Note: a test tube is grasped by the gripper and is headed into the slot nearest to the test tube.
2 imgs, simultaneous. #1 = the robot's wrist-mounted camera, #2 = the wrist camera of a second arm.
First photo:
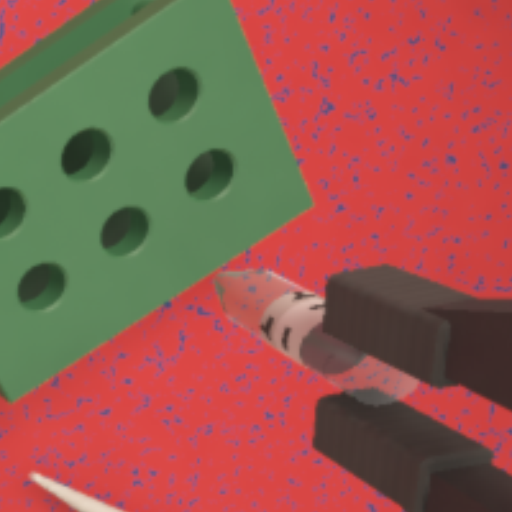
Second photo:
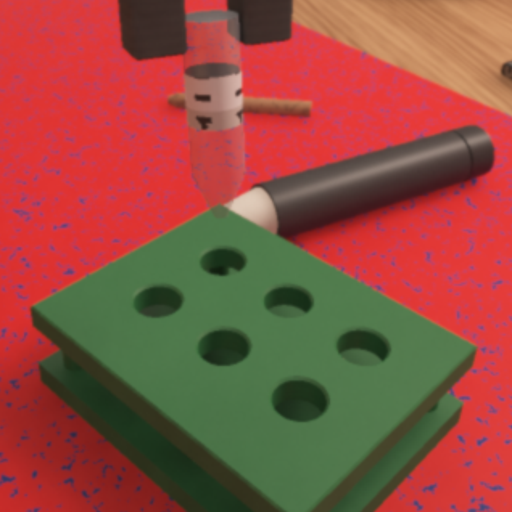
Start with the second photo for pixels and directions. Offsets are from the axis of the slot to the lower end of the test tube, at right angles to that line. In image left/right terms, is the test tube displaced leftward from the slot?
Yes

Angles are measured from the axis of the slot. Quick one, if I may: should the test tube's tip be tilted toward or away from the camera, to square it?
Away

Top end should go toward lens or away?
toward

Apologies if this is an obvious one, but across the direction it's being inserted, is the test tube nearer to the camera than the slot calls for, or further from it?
further

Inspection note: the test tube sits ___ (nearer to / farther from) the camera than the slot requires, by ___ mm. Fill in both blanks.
Farther from, 3.1 mm

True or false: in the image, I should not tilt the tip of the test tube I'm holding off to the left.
False

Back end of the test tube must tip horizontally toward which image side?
Right

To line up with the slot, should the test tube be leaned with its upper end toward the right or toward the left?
Its upper end should be leaned toward the right.
